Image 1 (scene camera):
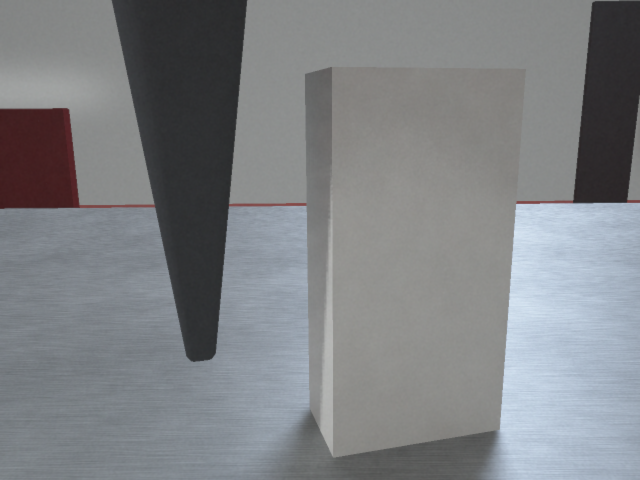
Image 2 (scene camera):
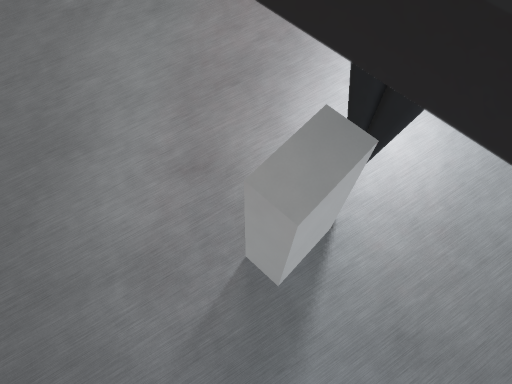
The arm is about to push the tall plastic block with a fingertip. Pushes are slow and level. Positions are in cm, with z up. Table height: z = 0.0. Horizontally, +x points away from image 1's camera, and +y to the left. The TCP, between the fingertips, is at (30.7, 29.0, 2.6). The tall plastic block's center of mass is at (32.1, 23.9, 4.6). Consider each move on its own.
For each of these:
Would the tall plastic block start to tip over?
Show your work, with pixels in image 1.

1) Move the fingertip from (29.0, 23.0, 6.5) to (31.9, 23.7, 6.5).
Center of mass: (405, 257)
Path: (477, 204) to (414, 185)
The push is 6.5 cm up, and the edge of the base is 1.2 cm past the center of mass.
Tipping takes table friction over about 0.2, and most tables have more.
Answer: Yes

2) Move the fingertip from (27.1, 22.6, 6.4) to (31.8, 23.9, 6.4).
Center of mass: (405, 257)
Path: (531, 227) to (410, 188)
The push is 6.4 cm up, and the edge of the base is 1.2 cm past the center of mass.
Tipping takes table friction over about 0.2, and most tables have more.
Answer: Yes
